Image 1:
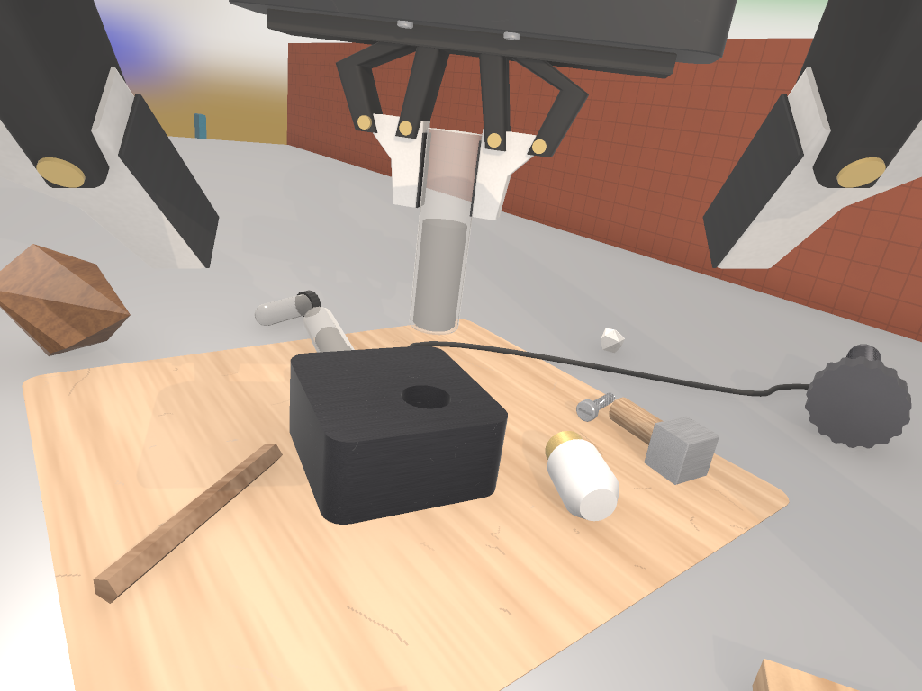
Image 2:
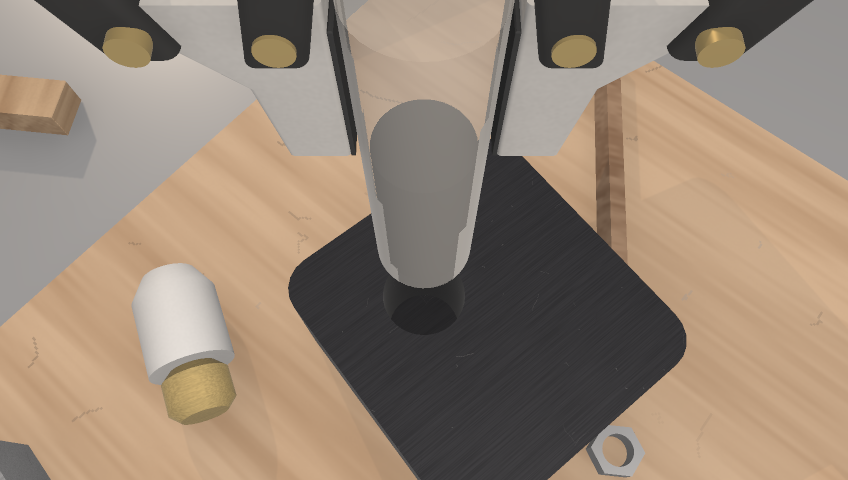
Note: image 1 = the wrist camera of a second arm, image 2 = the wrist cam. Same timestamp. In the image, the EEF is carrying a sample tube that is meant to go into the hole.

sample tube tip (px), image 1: (433, 326)
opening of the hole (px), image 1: (426, 396)
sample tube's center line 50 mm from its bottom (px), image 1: (448, 197)
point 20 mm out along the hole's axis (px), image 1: (431, 352)
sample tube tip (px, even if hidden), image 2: (424, 245)
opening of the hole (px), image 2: (423, 294)
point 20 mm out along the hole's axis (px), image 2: (423, 267)
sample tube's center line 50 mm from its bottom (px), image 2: (423, 109)
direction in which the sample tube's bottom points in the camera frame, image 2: [0.00, 0.39, 0.92]
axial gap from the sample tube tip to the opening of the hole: 31.1 mm
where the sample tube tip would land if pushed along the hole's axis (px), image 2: (424, 292)
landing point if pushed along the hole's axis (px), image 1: (425, 397)
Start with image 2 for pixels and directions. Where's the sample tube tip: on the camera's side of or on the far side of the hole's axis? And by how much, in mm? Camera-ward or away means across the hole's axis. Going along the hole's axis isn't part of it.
far side, 0.7 mm
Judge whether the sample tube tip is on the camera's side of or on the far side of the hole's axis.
far side
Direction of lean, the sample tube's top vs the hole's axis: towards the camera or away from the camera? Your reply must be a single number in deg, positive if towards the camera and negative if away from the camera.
0.0
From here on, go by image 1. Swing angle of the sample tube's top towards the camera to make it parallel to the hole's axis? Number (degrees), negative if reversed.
0.0
